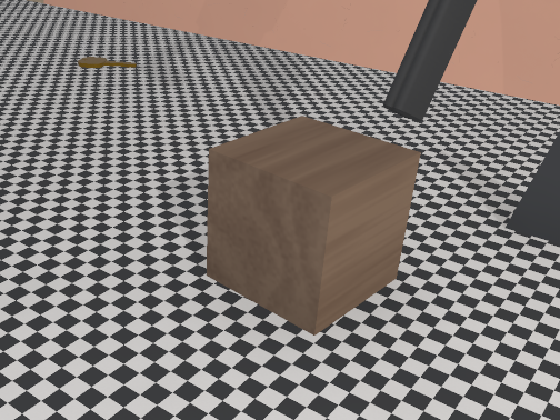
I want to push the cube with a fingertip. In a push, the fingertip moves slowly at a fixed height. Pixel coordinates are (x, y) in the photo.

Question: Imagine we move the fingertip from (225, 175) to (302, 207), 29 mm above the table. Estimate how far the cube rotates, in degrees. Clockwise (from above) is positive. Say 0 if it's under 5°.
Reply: 15
